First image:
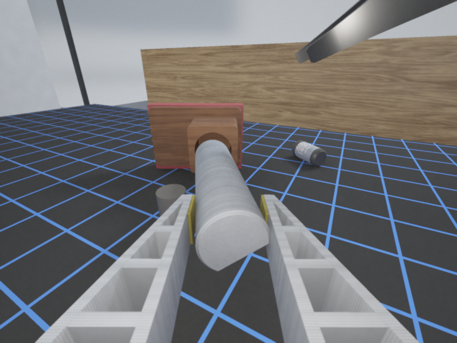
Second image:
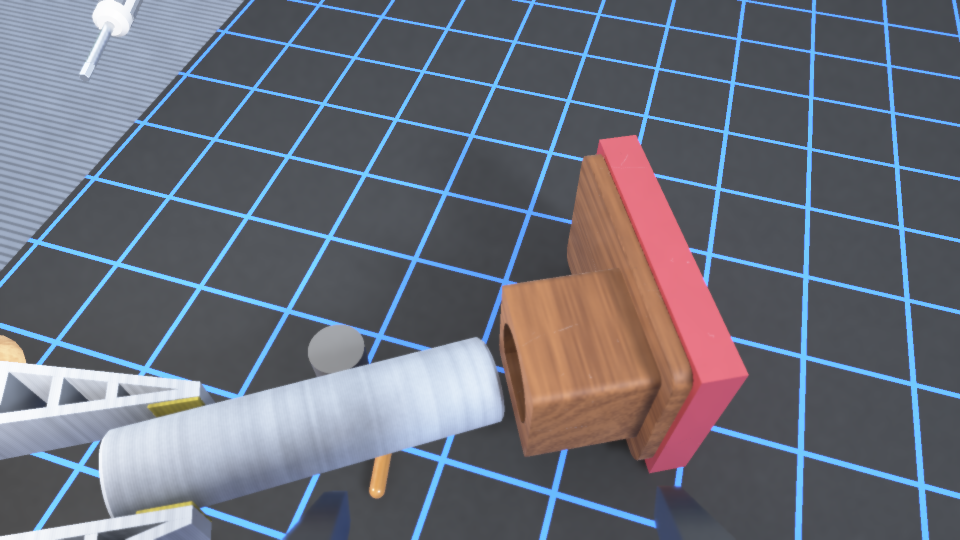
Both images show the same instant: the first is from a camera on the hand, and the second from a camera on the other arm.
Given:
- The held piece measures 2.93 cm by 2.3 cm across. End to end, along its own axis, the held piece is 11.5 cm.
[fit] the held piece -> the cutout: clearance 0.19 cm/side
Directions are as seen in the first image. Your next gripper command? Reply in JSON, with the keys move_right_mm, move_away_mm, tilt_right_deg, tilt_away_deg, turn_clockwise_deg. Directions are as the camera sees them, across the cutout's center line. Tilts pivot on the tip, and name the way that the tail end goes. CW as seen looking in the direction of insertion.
{"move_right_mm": -0.3, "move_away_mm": -2.2, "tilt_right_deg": -7, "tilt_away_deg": 6, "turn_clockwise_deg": 29}
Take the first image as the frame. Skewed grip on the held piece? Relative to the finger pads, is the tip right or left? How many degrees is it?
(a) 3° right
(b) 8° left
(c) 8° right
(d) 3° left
b
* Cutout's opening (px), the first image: (213, 150)
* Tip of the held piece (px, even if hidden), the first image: (212, 156)
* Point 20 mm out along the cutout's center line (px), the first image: (211, 159)
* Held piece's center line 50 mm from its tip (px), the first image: (218, 178)
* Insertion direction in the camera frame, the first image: [0.00, -0.43, 0.90]
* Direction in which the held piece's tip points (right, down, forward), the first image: [-0.14, -0.36, 0.92]
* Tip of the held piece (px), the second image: (489, 379)
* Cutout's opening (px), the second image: (513, 372)
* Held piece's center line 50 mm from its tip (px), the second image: (339, 420)
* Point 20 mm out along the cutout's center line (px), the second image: (454, 382)
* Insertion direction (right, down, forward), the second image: [0.98, -0.15, 0.11]
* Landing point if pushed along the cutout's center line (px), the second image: (513, 375)
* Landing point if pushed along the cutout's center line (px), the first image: (213, 152)
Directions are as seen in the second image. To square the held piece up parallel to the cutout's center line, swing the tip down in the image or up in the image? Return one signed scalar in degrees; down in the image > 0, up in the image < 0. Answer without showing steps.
5
